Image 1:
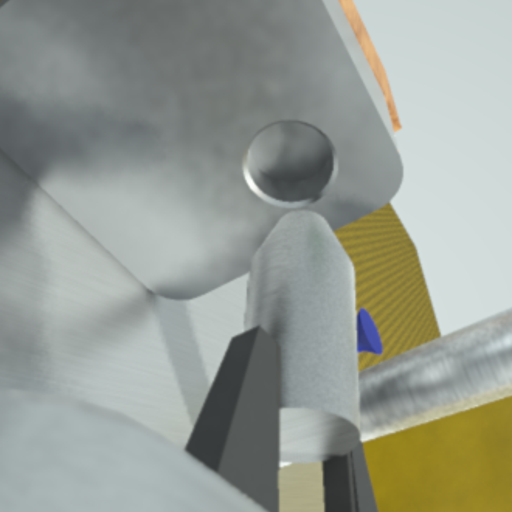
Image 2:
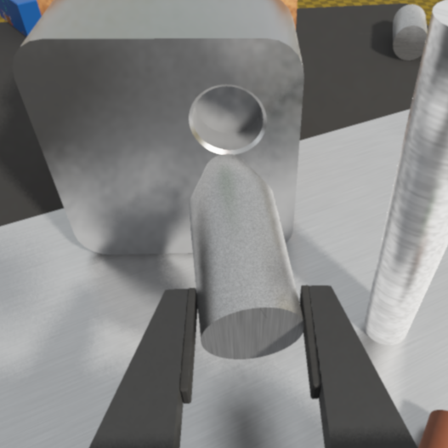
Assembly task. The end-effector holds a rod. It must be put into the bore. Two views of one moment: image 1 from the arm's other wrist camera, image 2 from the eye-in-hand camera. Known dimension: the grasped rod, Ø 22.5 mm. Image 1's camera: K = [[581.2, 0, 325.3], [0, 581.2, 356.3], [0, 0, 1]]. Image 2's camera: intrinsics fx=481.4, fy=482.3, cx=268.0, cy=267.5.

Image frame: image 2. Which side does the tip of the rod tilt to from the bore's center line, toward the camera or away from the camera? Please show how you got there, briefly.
If it were straight, the rod would be seen about 36° from end-on
It's seen about 43° from end-on
Its back end leans 43 - 36 = 7° away from the camera, so its tip points toward the camera
Answer: toward
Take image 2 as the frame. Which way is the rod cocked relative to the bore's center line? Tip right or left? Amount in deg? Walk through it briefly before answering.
Tip at (226, 170)
50 mm back along its center line: (252, 328)
If it were straight, that would be at (223, 315)
The difference has a component of 30.1 px right
At about 4.72 px/mm, that's 30.1 / 4.72 = 6.4 mm
Its back end leans asin(6.4 / 50) = 7° that way, so its tip points left
Answer: left, 7°
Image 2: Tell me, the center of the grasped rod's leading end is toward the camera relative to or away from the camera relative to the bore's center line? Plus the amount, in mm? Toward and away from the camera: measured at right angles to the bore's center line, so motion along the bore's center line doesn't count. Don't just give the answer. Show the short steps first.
Image 2: tip at (226, 170), bore at (228, 121)
Image 1: tip at (302, 229), bore at (290, 166)
Let g be the gap along the axis, d the offset away from image 2's camera, and s the offset to the right in image 2
s ≈ -0.2 mm
In image 2 it looks 12.9 mm out along the axis: 0.51 g + 0.86 d = 12.9
In image 1 it looks 2.7 mm across the axis (right is positive): -0.89 d + 0.46 s = 2.7
Solving: g = 30.6 mm, d = -3.1 mm
Answer: toward, 3.1 mm
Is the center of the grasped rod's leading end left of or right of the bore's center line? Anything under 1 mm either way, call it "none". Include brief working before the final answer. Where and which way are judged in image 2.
Tip at (226, 170), bore at (228, 121)
Gap along the axis ≈ 30.7 mm
Pushed straight in, it lands at (227, 113)
Its miss has a component of 0.6 px left
Scale that way ≈ 3.11 px/mm
Offset = 0.6 / 3.11 = 0.2 mm
Answer: none
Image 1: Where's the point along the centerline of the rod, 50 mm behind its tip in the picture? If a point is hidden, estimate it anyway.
(297, 428)
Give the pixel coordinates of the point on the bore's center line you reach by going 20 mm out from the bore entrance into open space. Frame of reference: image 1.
(291, 209)
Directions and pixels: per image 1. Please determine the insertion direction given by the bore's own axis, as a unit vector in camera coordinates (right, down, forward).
[-0.05, -0.74, 0.68]
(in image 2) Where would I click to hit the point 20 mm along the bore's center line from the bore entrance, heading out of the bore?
(227, 157)
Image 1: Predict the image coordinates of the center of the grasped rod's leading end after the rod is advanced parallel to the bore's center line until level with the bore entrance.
(300, 161)
